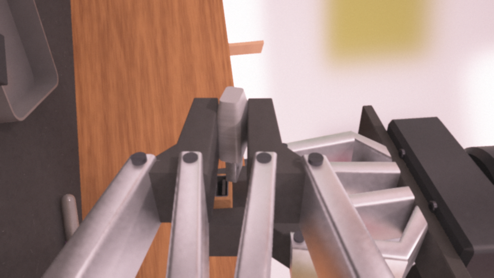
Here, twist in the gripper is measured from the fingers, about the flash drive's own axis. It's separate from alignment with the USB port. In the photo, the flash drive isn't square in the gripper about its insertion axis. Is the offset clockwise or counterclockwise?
Clockwise

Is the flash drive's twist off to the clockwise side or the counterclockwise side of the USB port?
clockwise

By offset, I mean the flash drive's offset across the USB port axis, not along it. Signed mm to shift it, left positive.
5.9 mm

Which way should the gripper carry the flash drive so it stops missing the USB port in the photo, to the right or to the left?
It should carry it to the left.

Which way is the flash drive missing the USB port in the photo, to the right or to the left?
It's missing it to the right.
